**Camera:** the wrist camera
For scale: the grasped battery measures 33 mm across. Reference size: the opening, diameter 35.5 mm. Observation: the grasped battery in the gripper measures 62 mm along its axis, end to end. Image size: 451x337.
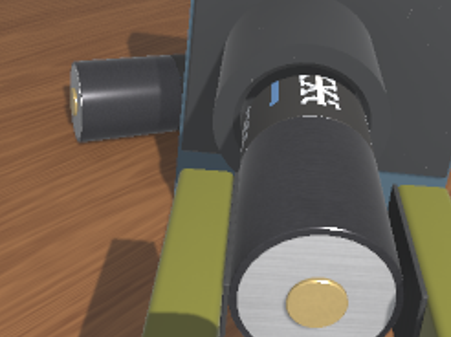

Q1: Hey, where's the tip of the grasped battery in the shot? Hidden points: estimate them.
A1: (305, 129)
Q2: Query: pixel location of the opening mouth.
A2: (302, 124)
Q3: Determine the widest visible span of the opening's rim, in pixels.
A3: 124
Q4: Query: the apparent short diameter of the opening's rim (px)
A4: 106
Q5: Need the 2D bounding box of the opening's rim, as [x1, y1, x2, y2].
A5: [240, 69, 364, 176]
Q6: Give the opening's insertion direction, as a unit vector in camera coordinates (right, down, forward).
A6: [-0.03, -0.40, 0.92]
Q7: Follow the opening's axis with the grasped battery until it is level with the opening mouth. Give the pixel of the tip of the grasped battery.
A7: (303, 109)
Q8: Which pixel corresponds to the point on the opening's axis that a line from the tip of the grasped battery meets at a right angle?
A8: (303, 145)
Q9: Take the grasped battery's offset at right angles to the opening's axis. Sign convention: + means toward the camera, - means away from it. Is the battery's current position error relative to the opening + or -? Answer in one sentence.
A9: The error is +.
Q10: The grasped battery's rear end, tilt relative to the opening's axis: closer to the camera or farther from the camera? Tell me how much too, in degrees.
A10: 1 degree closer
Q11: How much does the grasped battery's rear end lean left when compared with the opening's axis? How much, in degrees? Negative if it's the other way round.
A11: 0
